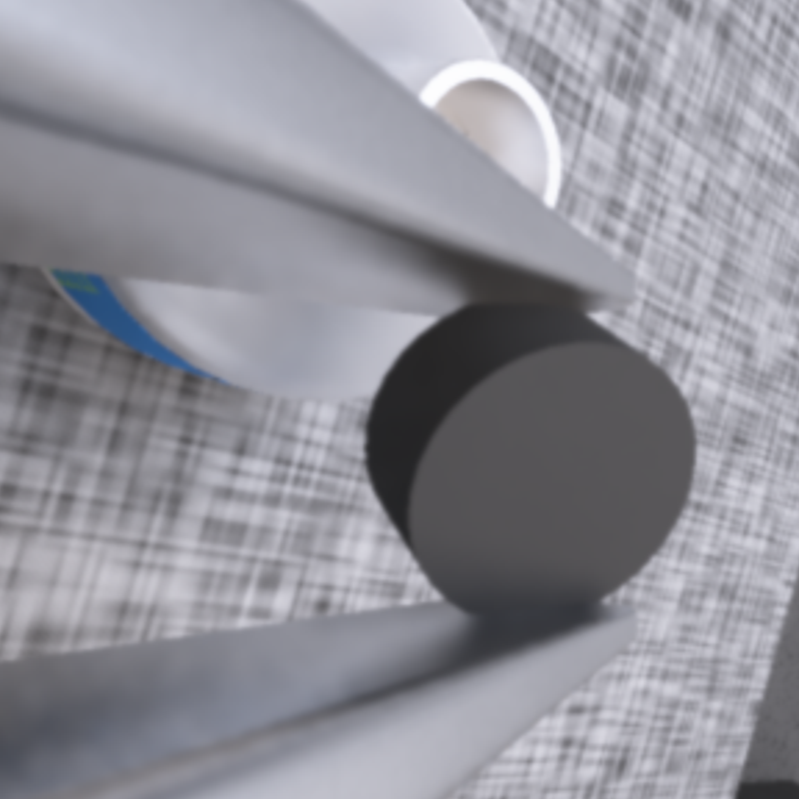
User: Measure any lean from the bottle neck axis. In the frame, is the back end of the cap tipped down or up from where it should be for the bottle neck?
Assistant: down

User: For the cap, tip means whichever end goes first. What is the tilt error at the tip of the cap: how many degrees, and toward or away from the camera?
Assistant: 13° away from the camera

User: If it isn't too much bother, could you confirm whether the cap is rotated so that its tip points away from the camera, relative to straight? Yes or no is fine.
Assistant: Yes

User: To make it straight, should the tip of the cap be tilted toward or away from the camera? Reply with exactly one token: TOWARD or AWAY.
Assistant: TOWARD

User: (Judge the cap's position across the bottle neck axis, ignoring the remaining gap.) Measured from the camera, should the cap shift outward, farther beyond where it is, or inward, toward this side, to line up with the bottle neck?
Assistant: Outward

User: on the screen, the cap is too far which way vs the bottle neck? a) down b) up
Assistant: a

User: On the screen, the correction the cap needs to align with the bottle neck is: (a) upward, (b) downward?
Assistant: (a) upward
